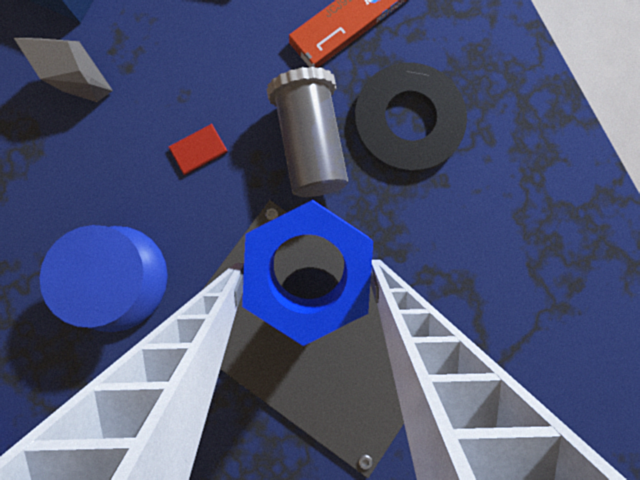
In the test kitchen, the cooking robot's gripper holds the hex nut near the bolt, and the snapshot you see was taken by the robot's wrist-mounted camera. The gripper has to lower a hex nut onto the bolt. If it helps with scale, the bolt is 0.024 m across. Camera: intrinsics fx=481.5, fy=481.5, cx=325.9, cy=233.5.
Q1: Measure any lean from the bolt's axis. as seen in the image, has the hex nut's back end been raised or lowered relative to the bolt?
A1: it's been lowered.
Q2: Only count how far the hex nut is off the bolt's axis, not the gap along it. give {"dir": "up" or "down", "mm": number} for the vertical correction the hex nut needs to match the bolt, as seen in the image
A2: {"dir": "down", "mm": 11.9}
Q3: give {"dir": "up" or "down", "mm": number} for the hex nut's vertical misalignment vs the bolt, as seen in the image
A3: {"dir": "up", "mm": 11.9}
